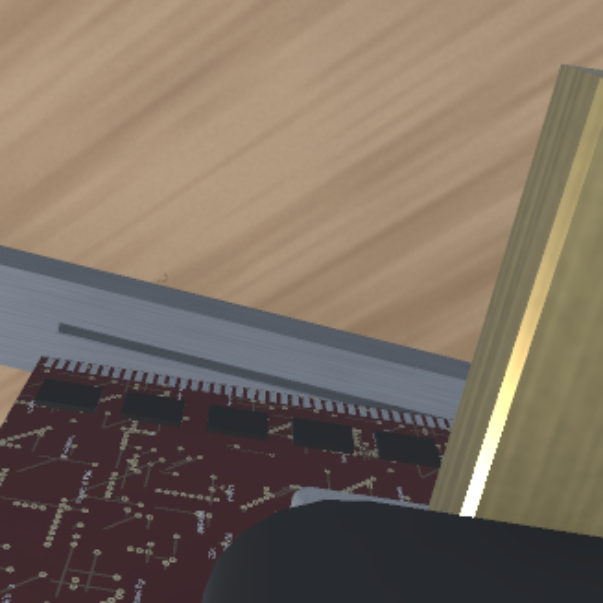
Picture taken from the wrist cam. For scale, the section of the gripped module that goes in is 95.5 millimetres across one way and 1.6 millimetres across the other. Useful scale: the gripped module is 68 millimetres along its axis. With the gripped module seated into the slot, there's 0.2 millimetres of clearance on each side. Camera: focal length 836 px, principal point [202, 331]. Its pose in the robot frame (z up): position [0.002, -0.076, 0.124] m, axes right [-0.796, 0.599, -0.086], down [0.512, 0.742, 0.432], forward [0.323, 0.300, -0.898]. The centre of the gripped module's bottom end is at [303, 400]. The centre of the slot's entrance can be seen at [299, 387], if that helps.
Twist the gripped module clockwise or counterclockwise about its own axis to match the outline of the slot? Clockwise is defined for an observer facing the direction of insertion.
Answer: Clockwise

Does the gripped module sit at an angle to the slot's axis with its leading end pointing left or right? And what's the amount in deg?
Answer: 1° left

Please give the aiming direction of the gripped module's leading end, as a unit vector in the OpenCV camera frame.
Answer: [0.07, -0.40, 0.91]

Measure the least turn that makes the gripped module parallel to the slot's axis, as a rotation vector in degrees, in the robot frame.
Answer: [-1, 2, 0]

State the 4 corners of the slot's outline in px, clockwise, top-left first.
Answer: [70, 326], [529, 440], [525, 448], [68, 335]

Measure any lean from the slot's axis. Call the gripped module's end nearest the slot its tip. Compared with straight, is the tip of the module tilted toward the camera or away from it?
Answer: The tip is tilted 2° away from the camera.

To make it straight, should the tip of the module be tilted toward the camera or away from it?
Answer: The tip should be tilted 2° toward the camera.

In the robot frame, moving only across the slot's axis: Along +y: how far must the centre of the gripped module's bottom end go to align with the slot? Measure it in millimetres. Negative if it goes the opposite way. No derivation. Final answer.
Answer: 3.0

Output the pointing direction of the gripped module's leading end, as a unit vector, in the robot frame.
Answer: [0.03, 0.02, -1.00]

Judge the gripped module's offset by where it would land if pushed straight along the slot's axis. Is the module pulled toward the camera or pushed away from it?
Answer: pulled

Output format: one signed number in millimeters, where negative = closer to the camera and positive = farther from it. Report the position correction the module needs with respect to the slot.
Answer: 3.9

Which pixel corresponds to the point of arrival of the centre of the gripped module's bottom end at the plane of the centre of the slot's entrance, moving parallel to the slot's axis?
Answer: [302, 369]

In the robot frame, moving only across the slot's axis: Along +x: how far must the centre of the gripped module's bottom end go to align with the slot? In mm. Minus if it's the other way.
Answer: 2.7
